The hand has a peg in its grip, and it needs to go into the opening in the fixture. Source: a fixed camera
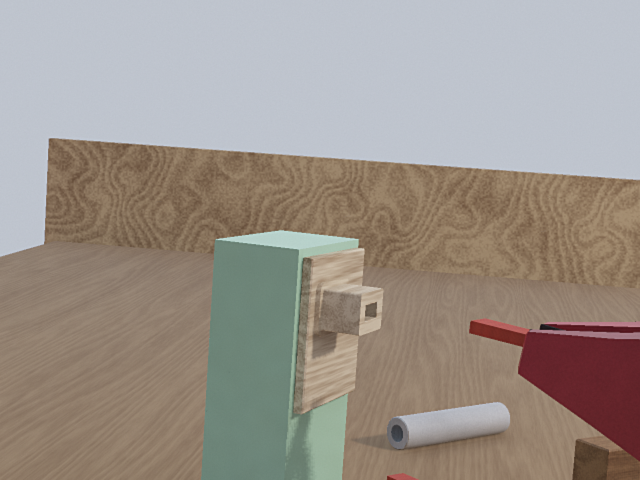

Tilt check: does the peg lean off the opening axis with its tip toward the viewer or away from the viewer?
away

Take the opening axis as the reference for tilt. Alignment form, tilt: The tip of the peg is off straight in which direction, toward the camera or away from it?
The tip is off straight by 11° away from the camera.

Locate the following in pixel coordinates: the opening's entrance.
[371, 311]

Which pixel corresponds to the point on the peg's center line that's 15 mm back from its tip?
[518, 336]

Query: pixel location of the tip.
[476, 325]

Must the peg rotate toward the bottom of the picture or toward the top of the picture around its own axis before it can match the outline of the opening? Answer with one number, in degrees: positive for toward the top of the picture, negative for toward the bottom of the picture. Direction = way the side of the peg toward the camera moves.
-1

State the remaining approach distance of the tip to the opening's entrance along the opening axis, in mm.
34.8 mm

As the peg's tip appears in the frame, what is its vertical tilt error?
Tip tilted up

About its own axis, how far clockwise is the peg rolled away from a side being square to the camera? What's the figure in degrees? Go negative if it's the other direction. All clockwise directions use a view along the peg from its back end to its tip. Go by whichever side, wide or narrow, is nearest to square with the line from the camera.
-12

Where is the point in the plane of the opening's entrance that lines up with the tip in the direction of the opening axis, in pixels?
[374, 311]

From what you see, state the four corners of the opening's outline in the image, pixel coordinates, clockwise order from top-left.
[365, 305], [377, 302], [376, 317], [364, 321]

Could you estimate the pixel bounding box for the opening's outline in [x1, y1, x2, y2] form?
[364, 302, 377, 321]

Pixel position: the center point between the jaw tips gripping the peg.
[530, 346]
